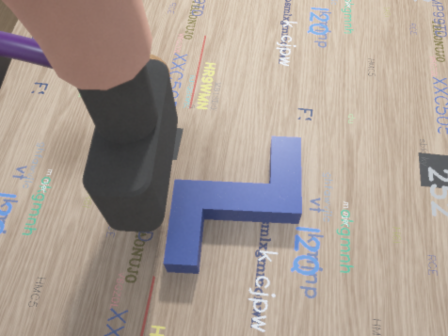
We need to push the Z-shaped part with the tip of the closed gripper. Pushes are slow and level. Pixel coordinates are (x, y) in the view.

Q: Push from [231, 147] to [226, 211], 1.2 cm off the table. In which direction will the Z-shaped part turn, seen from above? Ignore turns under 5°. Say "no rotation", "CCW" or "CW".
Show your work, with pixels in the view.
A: In the view, it goes mostly down.
The center of mass is at [237, 201].
The push's line passes left of the center of mass.
Pushing down, left of the center of mass, turns it counterclockwise.
Answer: CCW
